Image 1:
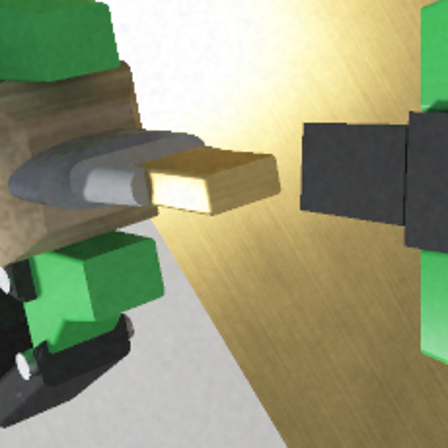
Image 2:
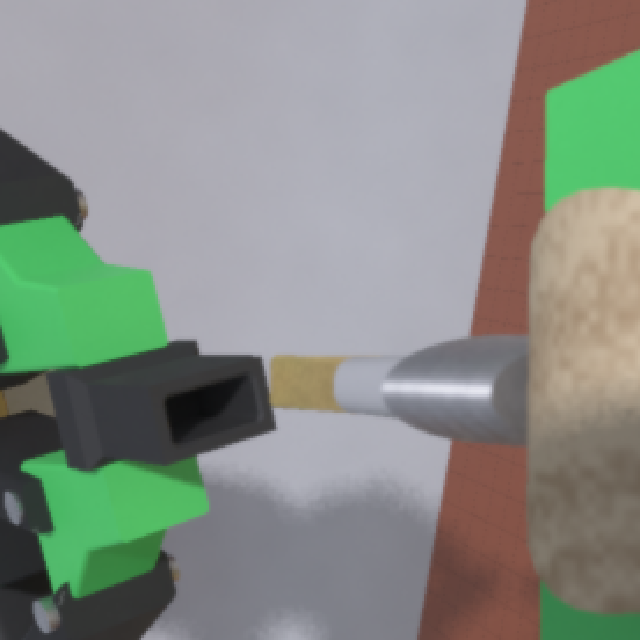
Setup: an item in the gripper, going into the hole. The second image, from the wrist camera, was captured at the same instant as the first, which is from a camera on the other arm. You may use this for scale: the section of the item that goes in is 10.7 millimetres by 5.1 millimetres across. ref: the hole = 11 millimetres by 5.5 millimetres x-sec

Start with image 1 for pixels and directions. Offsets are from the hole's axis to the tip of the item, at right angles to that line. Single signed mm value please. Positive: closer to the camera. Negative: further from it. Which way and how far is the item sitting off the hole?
-1

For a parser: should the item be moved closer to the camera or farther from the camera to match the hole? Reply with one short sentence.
It should be moved closer to the camera.

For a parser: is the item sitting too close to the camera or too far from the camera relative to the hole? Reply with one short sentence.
It is too far from the camera.

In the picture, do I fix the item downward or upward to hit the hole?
Fix it upward in the picture.

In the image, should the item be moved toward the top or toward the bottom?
Top

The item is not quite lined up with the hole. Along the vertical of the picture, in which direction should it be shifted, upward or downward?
Upward
